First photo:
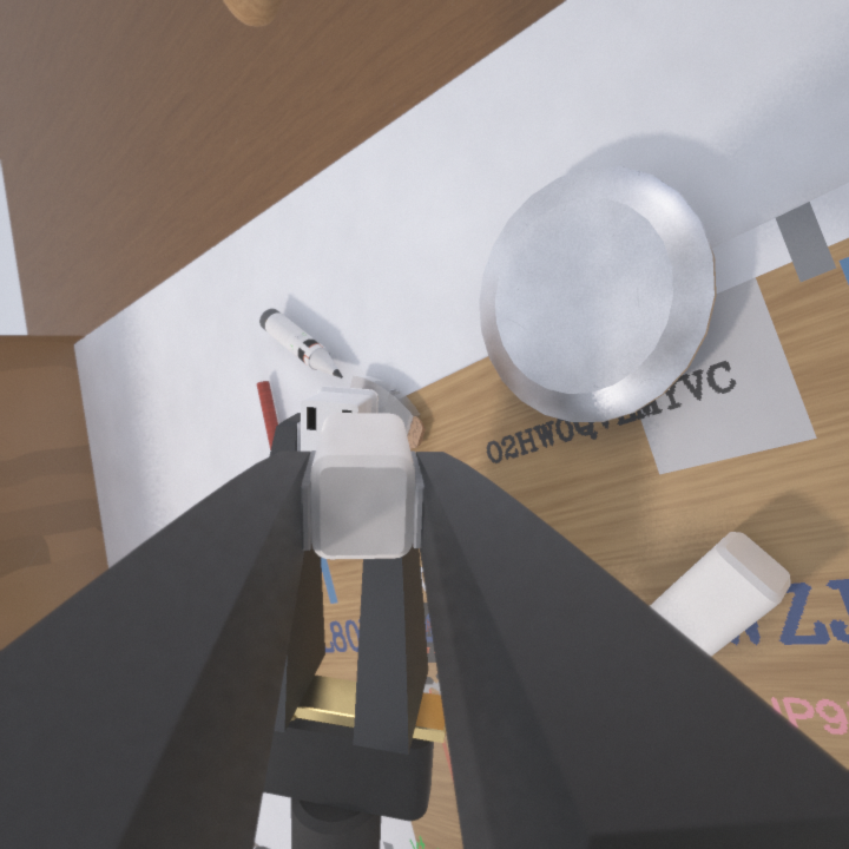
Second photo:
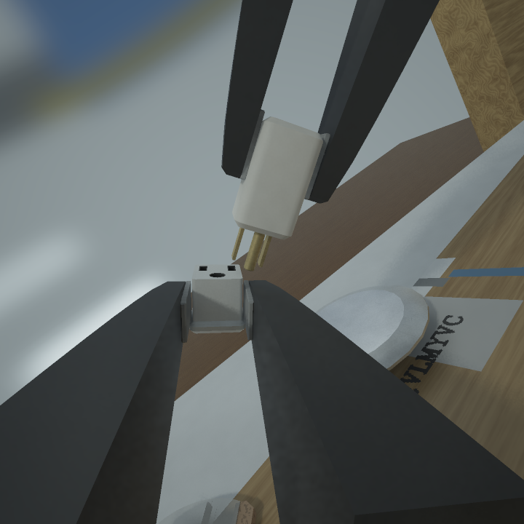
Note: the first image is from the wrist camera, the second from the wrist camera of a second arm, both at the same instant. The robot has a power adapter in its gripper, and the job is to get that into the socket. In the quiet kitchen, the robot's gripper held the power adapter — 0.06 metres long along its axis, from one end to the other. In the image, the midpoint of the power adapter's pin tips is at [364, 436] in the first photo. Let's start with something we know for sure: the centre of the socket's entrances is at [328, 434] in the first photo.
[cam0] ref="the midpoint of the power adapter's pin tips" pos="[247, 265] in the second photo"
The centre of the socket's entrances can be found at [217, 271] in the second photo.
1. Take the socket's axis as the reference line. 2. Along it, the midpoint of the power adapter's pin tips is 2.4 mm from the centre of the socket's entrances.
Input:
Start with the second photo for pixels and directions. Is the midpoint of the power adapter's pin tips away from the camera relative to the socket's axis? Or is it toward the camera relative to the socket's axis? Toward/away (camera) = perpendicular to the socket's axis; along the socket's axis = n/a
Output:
Away

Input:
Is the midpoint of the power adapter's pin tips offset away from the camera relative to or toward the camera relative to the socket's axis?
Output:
Away

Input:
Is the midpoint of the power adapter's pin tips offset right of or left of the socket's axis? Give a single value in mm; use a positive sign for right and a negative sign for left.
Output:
+13

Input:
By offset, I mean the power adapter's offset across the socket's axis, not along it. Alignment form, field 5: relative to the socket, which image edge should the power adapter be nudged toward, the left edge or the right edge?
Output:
Left edge
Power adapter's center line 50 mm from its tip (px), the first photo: [363, 495]
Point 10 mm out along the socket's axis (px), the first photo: [318, 441]
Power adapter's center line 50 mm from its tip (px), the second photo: [282, 152]
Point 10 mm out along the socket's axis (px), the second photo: [217, 248]
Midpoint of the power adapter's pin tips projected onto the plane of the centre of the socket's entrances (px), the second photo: [247, 270]
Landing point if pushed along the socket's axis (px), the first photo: [365, 435]

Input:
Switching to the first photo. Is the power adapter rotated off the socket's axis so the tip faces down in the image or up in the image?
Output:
Up

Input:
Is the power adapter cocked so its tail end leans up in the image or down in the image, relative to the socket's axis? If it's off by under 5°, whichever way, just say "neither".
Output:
neither
